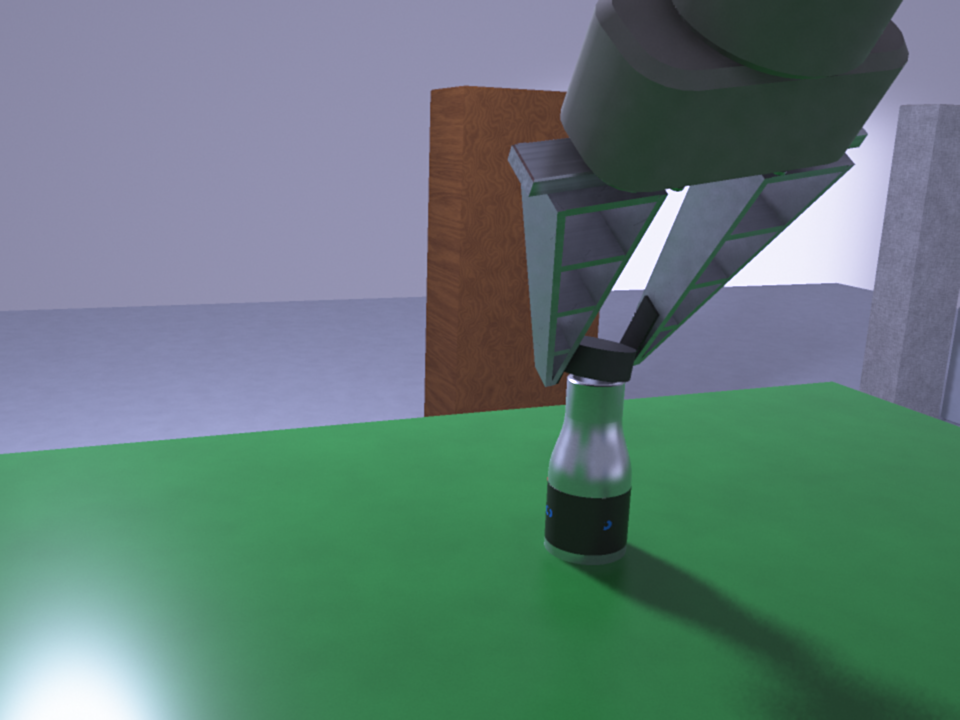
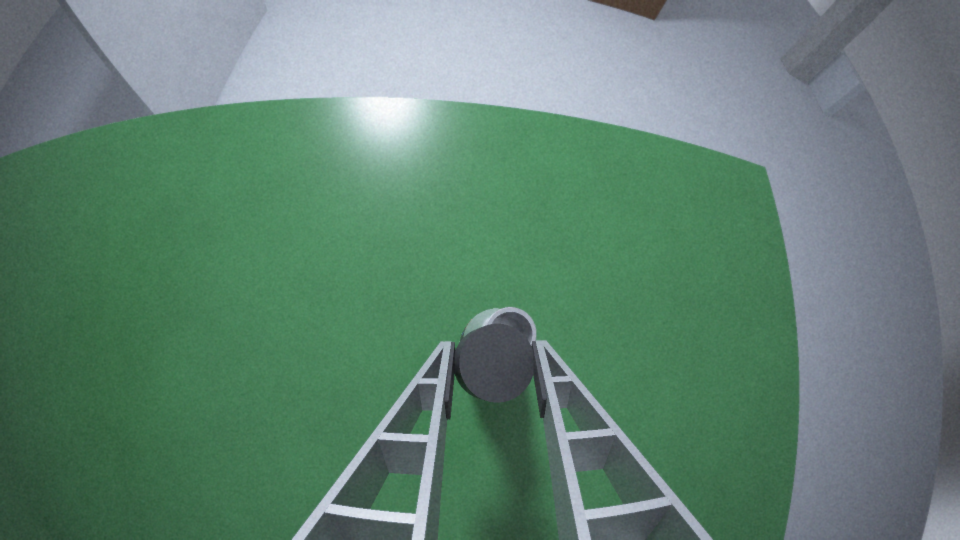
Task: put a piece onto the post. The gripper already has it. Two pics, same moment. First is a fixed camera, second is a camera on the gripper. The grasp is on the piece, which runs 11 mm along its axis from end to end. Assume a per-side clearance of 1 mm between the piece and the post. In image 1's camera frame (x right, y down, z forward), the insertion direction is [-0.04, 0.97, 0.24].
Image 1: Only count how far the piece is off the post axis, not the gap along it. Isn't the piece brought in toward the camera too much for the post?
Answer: Yes
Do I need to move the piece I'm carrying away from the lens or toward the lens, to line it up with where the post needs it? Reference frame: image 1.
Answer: I need to move it away from the lens.
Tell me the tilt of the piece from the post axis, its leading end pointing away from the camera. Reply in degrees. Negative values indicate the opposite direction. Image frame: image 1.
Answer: -5
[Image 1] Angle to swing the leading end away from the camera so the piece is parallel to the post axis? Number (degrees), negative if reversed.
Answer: 5
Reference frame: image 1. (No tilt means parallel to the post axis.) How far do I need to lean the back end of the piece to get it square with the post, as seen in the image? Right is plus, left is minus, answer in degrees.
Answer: -7°
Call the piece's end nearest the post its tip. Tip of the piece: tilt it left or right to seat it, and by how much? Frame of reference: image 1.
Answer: Right by 7°
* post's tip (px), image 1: [596, 378]
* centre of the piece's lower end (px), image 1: [591, 372]
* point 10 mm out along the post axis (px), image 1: [598, 353]
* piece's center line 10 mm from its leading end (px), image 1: [596, 346]
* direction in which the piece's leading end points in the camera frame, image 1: [-0.18, 0.97, 0.17]
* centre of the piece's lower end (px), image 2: [489, 363]
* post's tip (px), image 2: [511, 333]
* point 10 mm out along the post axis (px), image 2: [516, 330]
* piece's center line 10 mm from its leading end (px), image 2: [497, 363]
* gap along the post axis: 6.3 mm
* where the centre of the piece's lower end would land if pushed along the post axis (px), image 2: [487, 363]
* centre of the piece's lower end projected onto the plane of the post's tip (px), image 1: [590, 388]
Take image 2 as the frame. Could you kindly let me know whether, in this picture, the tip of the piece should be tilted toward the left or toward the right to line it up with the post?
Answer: The tip should be tilted toward the right.
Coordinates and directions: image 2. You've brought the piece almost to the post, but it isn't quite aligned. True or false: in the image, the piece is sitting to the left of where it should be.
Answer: True
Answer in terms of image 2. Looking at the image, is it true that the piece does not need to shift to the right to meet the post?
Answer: No
